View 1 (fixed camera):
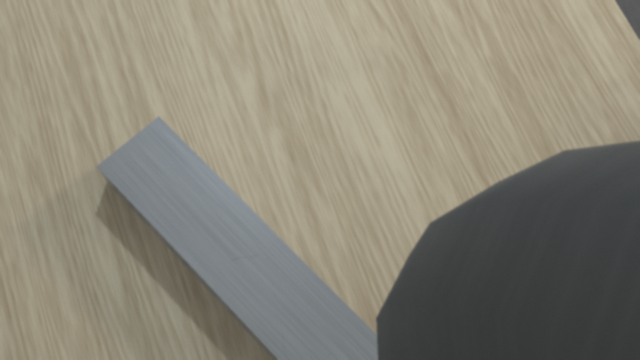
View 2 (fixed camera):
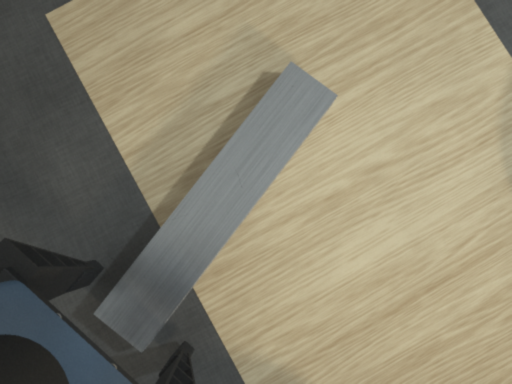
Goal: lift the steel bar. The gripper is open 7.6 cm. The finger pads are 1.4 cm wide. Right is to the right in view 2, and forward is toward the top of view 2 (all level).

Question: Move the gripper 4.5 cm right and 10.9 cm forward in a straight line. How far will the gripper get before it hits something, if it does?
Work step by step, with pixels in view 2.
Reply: Path of the gripper's tip: (136, 313) to (202, 159)
Height above the table: 0.7 cm to 0.7 cm
After 6.7 cm, a finger hits the steel bar at (205, 268).
Answer: About 6.7 cm
